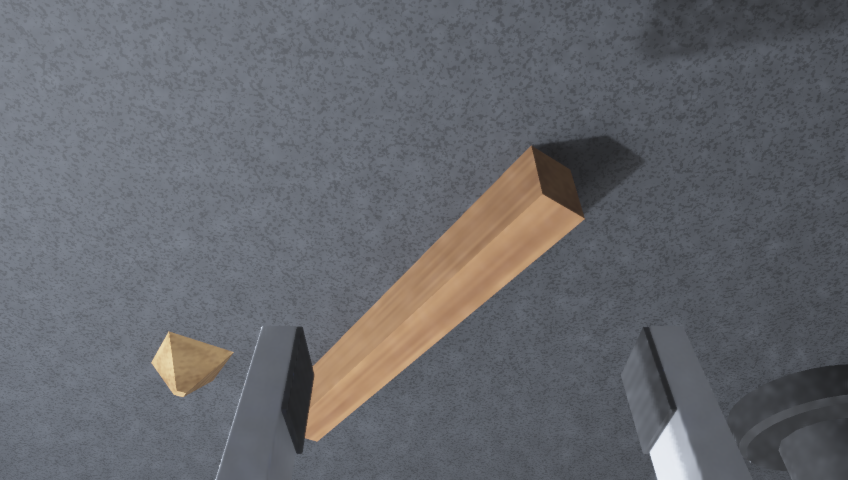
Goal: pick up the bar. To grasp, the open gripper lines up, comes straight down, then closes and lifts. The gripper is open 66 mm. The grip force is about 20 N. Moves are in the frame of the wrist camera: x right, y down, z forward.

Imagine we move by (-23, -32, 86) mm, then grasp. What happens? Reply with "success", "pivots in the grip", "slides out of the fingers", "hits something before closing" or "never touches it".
hits something before closing

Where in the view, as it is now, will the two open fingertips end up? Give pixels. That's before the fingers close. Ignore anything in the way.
(293, 213) and (478, 213)

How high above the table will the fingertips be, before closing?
14 mm
